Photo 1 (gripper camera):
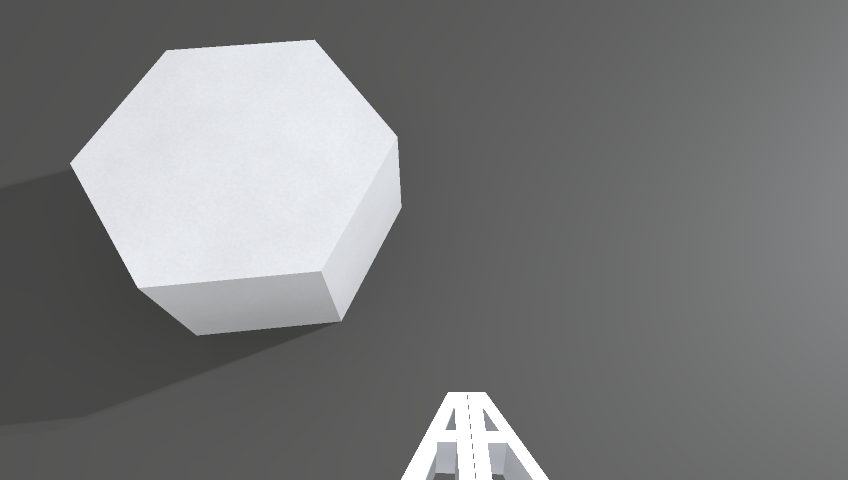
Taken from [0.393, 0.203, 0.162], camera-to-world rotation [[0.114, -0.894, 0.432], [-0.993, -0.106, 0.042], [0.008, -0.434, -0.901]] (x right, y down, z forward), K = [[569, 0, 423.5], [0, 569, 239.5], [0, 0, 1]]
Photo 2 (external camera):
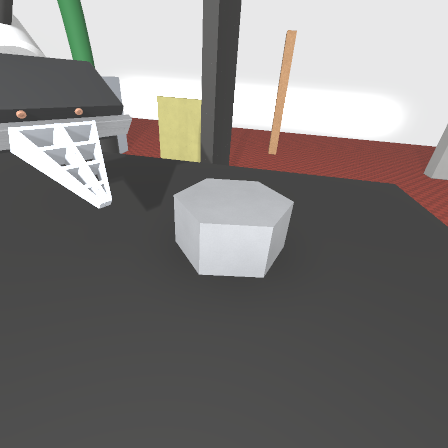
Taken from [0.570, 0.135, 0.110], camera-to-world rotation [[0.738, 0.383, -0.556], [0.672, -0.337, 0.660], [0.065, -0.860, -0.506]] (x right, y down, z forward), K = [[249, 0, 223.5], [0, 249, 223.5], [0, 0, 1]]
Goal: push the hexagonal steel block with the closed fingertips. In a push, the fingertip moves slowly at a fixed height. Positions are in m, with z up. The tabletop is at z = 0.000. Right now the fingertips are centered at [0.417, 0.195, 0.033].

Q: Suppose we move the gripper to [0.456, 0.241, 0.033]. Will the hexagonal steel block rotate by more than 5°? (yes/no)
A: no
